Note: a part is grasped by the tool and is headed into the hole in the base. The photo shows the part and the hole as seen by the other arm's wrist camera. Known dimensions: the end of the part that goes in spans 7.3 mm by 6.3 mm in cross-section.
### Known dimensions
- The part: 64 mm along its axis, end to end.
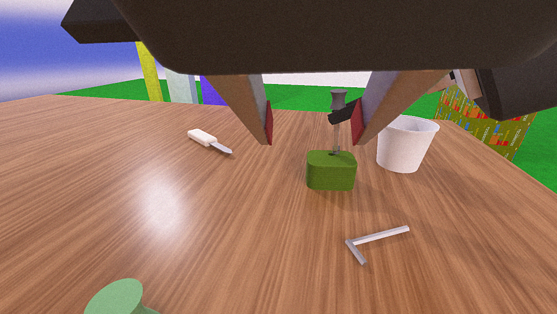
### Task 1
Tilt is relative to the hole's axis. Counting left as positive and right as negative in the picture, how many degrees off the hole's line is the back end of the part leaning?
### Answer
4°

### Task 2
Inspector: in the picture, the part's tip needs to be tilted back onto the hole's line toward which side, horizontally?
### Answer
Left

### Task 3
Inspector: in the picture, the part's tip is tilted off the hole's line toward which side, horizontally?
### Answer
Right

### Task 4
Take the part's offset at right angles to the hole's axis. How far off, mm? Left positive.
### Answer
-4.2 mm
